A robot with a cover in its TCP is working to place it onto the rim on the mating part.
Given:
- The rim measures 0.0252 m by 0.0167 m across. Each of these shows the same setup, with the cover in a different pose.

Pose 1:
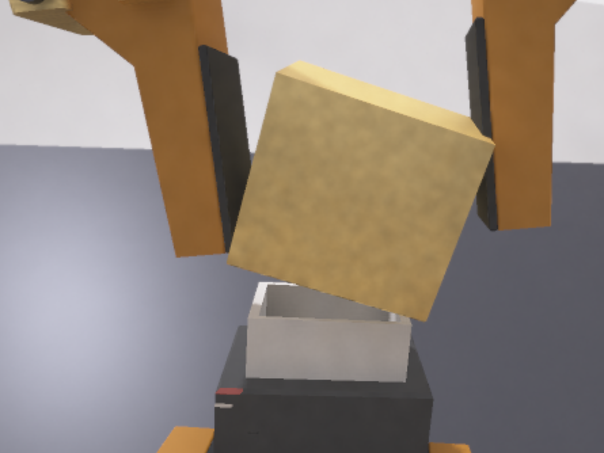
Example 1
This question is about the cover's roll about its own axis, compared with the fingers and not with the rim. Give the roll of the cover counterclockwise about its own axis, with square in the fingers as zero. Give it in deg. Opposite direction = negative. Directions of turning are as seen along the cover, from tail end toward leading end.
1

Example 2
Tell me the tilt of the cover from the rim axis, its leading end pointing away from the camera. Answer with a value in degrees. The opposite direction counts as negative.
7

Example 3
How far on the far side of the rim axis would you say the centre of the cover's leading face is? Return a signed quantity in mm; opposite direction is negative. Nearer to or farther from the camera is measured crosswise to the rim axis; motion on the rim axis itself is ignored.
-5
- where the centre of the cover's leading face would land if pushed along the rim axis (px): (330, 312)
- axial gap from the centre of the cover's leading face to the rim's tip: 8 mm

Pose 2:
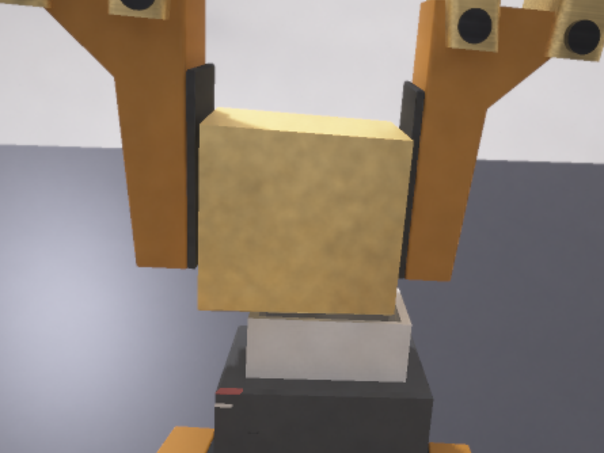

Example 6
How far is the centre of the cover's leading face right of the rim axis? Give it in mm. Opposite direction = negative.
-6

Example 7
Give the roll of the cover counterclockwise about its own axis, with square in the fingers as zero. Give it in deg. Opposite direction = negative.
3

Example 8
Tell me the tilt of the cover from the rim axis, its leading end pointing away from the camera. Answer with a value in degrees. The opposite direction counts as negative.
3
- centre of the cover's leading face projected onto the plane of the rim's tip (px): (297, 299)
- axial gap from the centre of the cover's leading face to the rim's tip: 2 mm

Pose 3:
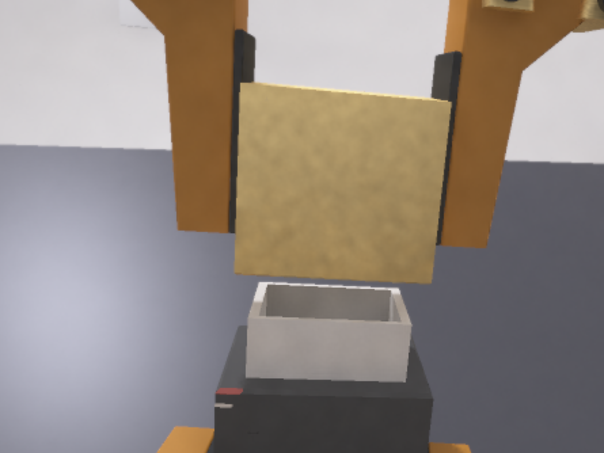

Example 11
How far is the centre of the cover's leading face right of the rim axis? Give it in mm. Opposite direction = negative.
0

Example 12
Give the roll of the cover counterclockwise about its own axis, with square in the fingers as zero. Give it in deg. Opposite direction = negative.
0

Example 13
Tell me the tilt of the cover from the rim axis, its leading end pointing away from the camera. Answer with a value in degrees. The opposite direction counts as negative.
0

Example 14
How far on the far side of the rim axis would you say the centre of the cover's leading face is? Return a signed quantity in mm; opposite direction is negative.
0
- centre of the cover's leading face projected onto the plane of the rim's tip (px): (330, 301)
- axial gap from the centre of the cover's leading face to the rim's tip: 7 mm

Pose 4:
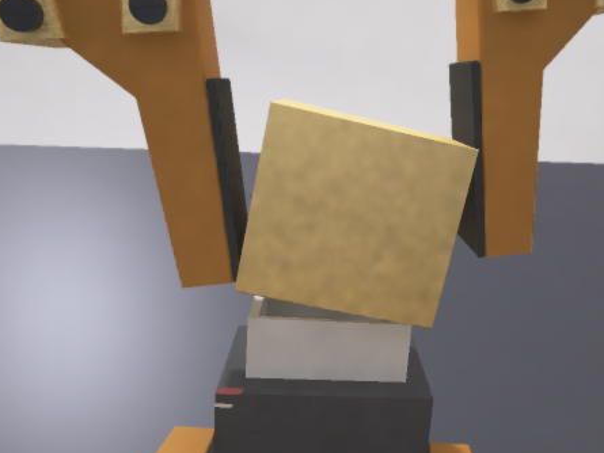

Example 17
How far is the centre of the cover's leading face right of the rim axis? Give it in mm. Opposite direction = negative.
1

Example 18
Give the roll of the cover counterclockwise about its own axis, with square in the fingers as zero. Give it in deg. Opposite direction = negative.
-2

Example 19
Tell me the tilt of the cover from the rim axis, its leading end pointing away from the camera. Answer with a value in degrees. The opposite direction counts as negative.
-1

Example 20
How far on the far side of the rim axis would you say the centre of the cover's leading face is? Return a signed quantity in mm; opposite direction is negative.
-3
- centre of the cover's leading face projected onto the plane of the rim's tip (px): (334, 308)
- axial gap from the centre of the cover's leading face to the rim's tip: 3 mm

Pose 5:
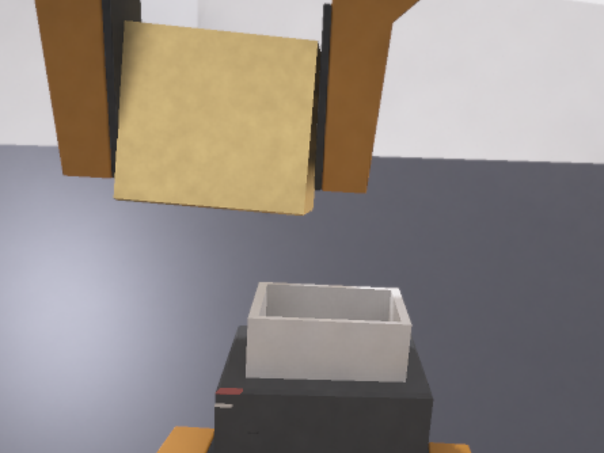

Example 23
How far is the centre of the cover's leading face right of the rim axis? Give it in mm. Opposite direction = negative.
-19

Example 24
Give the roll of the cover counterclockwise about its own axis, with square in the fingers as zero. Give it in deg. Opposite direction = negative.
-3

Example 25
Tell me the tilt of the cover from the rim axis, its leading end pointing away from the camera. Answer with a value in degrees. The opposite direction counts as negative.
-10

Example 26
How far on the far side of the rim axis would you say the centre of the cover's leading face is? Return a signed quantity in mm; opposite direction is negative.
10
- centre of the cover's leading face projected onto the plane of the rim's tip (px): (222, 279)
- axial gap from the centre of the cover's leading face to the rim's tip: 13 mm

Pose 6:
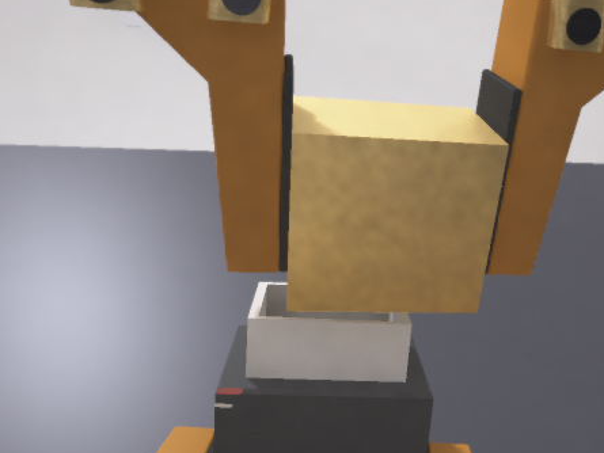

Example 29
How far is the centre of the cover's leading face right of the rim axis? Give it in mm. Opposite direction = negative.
7

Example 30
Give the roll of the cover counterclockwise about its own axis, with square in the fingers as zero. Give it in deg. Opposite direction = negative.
-1

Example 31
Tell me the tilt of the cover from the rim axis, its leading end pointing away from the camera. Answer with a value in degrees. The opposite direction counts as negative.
11
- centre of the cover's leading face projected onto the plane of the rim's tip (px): (373, 305)
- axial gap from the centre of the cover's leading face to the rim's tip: 5 mm

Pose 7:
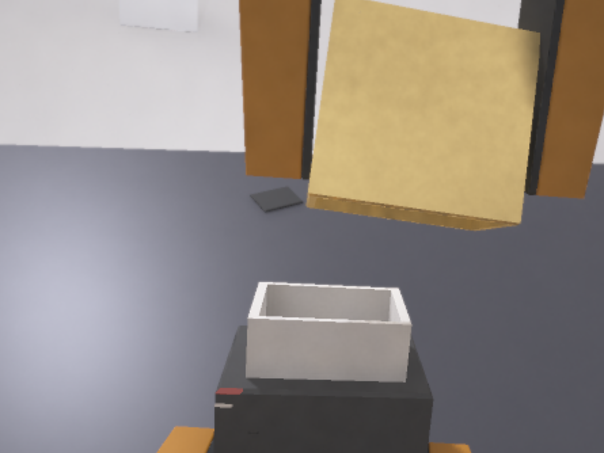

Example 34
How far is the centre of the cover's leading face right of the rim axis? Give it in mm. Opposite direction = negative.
10

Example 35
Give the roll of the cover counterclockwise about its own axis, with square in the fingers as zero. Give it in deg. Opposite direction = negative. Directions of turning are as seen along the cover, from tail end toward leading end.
1

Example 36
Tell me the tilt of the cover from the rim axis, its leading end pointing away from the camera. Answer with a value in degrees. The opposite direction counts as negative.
-17

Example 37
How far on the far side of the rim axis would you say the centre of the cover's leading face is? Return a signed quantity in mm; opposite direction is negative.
-7
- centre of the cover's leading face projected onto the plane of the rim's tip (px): (392, 322)
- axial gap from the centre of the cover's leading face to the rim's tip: 17 mm

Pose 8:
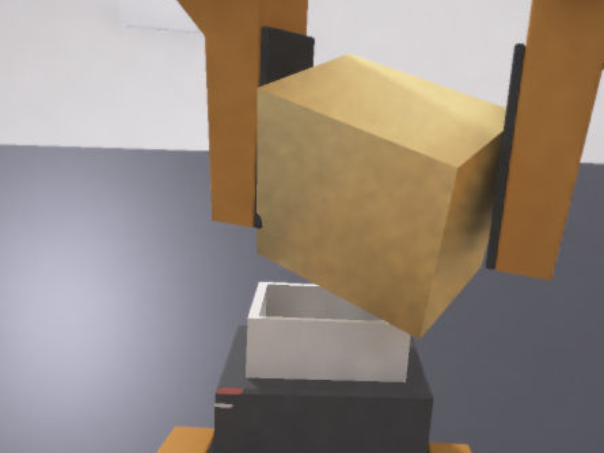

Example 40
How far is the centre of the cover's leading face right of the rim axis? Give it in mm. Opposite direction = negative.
6

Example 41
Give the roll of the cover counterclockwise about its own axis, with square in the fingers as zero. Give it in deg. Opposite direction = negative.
-13

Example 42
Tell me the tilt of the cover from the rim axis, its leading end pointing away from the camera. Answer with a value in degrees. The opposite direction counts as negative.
21

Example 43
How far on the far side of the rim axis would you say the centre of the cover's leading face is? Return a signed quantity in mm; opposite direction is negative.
-4
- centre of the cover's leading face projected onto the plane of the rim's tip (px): (366, 313)
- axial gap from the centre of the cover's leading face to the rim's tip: 9 mm
